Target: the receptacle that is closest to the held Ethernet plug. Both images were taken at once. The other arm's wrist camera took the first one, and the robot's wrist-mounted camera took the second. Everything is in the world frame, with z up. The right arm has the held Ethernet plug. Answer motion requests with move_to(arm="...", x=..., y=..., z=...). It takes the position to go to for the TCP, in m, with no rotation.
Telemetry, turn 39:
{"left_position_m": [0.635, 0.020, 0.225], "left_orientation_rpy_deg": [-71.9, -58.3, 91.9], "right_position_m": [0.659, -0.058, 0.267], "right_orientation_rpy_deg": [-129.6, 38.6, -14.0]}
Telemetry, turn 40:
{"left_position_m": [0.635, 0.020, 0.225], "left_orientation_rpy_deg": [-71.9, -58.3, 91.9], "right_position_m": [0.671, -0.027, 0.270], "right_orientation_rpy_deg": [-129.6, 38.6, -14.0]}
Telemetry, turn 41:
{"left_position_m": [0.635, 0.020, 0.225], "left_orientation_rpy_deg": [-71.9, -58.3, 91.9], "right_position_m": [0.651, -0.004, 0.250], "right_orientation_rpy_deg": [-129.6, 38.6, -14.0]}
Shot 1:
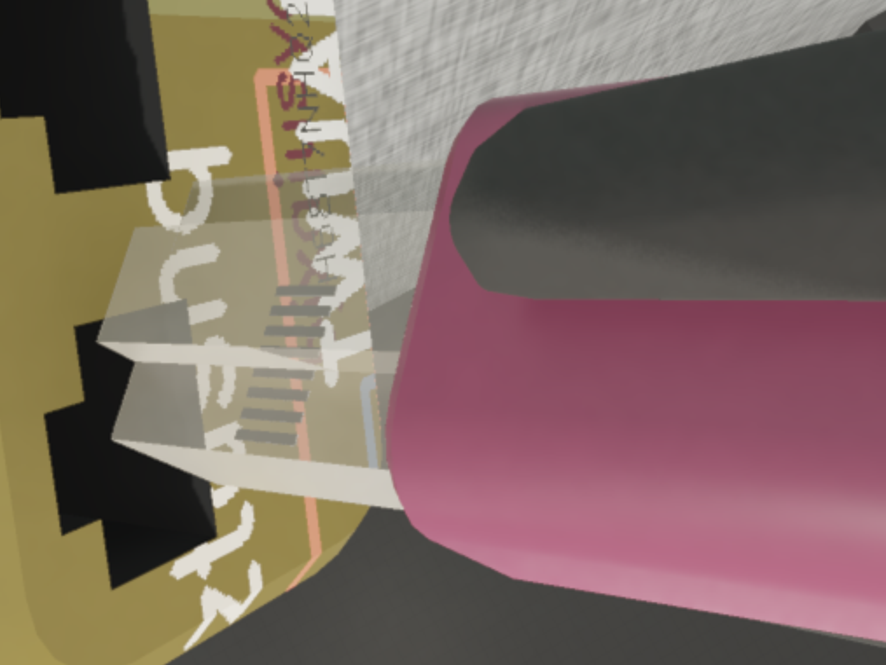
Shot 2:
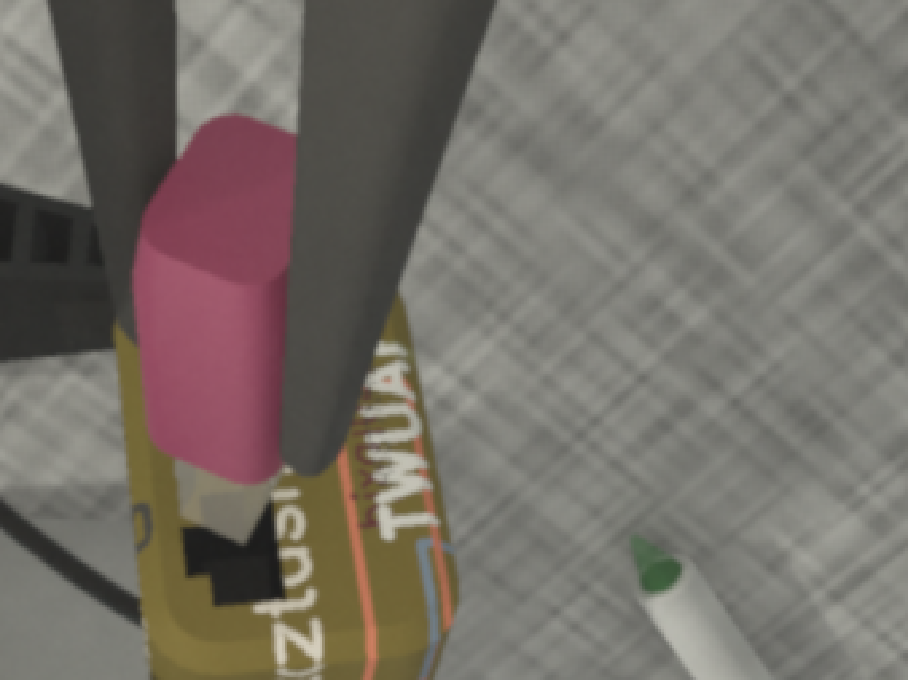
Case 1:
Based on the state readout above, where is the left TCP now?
[0.635, 0.020, 0.225]

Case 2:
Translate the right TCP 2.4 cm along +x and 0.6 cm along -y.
move_to(arm="right", x=0.675, y=-0.010, z=0.250)

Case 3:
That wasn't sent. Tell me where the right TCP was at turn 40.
[0.671, -0.027, 0.270]

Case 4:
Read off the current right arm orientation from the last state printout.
[-129.6, 38.6, -14.0]
